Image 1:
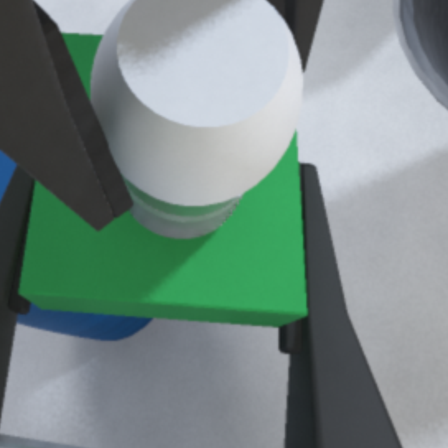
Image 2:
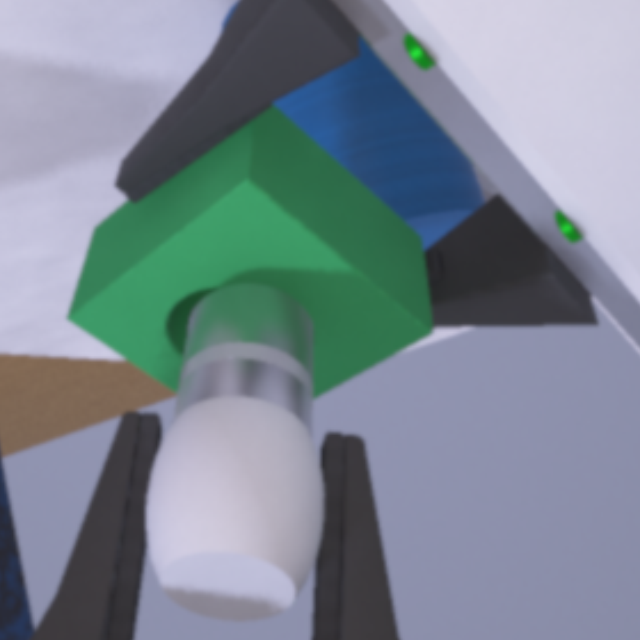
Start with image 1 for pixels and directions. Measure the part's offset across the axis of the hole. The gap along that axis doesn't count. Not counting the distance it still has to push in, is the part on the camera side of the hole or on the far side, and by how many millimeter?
On the camera side, 6 mm.
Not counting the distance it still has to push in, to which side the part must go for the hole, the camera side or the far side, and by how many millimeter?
To the far side, 6 mm.
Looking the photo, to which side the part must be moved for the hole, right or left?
Left
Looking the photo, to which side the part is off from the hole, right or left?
Right
